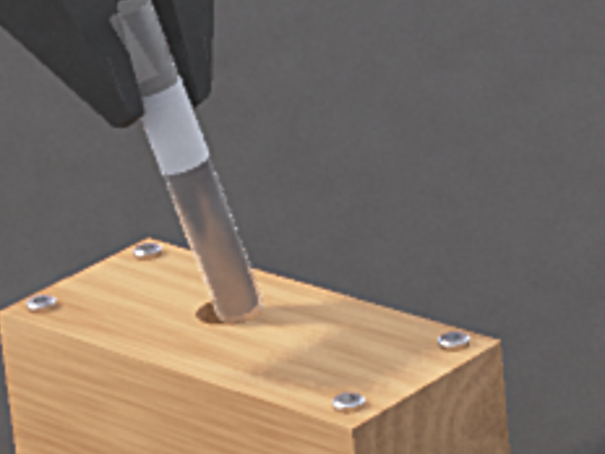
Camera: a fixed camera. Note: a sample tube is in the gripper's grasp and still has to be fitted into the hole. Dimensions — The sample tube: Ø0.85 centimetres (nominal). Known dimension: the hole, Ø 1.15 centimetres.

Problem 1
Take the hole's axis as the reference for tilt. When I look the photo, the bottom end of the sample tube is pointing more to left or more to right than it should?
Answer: right

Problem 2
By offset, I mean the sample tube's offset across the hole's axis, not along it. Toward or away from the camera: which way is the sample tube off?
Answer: Toward the camera

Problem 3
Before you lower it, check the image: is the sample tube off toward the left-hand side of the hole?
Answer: No

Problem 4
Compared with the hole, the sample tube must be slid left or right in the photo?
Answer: Left

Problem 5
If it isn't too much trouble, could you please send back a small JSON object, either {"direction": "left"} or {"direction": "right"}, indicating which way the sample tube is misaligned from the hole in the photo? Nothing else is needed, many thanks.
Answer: {"direction": "right"}
